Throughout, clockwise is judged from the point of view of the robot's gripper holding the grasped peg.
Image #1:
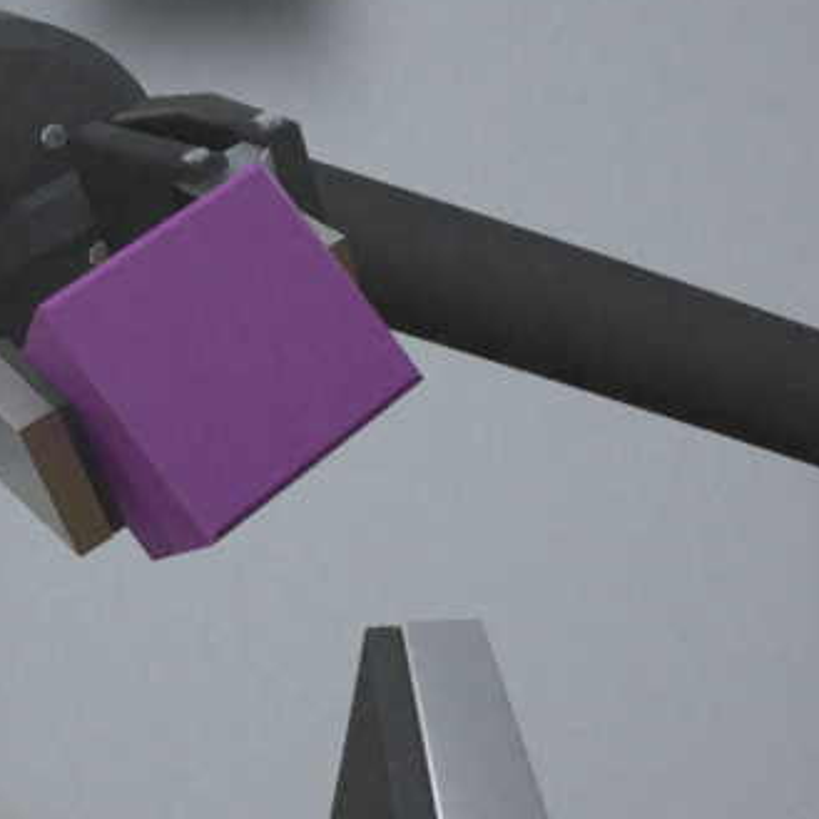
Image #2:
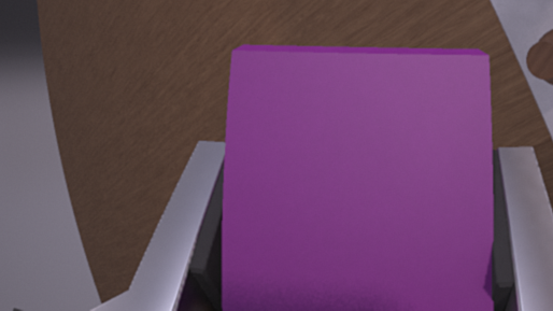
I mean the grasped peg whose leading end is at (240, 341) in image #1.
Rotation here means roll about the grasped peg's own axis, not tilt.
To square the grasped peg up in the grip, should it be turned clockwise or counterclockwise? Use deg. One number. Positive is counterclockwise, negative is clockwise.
+4.5

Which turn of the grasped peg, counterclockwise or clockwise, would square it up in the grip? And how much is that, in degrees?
4.5° counterclockwise
